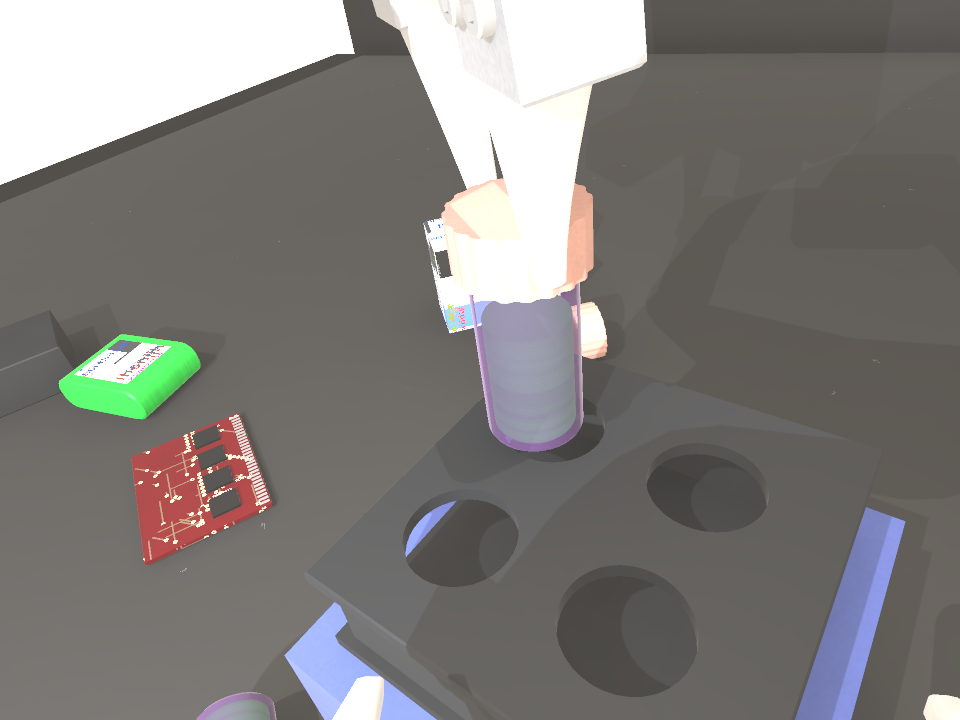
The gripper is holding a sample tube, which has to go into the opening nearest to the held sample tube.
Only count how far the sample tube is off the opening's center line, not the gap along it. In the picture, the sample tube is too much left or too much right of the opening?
Too much left
